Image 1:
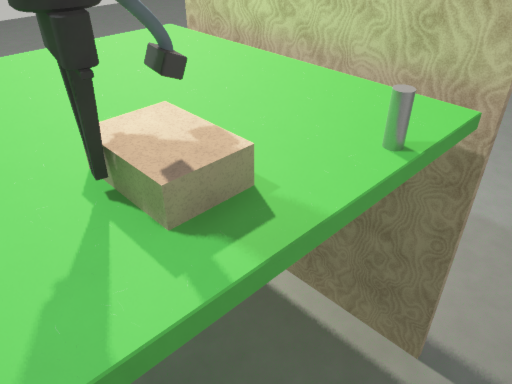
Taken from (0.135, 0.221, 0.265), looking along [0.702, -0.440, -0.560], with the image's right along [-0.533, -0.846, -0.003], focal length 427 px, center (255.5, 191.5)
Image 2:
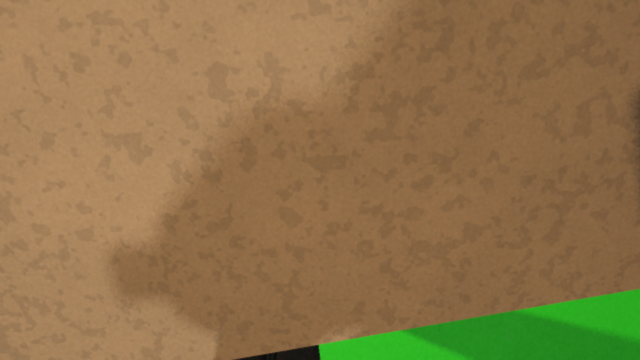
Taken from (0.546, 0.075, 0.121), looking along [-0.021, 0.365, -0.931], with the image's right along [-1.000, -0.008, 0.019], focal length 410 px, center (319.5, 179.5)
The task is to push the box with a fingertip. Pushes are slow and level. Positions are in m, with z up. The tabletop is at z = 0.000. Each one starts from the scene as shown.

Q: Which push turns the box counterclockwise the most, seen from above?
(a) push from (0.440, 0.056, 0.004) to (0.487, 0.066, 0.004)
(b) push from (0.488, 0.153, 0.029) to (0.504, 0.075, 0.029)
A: (b)
